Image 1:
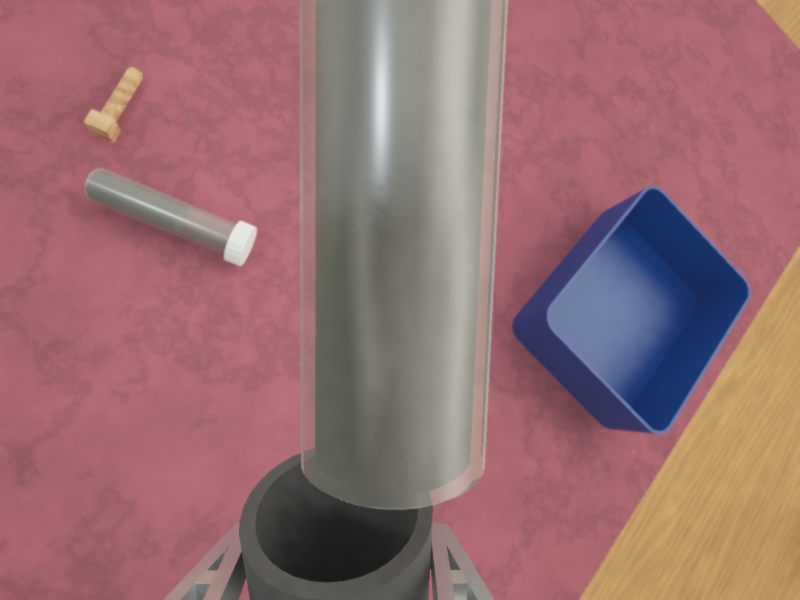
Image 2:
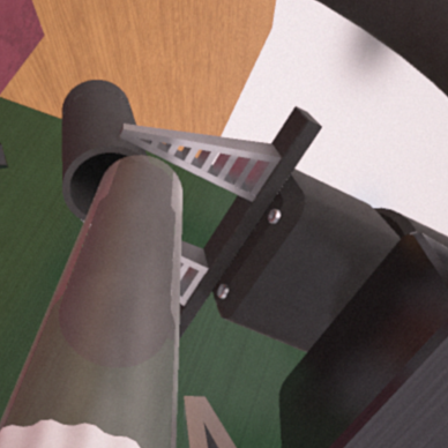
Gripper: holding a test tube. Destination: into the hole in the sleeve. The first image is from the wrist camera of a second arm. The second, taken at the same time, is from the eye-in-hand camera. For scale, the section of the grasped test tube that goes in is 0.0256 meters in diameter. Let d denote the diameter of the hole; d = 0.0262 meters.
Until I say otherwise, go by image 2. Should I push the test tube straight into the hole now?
Not yet. Tilt the test tube's rear end 11.3° right and 10.0° to the far side, pivoting on its leading end. Shift the test tube 10 mm left and 4 mm to the far side. Then guide it straight in.
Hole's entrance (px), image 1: (338, 506)
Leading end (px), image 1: (392, 462)
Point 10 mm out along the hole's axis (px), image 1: (335, 458)
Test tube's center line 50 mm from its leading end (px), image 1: (401, 93)
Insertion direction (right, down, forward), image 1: [-0.01, 0.93, 0.38]
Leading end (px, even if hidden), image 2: (141, 192)
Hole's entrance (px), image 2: (108, 187)
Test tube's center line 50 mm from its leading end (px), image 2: (121, 283)
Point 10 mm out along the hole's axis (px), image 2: (111, 203)
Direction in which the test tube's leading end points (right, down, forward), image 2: [0.10, -0.29, 0.95]
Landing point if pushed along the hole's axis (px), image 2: (135, 171)
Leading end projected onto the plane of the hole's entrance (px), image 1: (392, 535)

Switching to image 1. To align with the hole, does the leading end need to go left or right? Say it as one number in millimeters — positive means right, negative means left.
-8
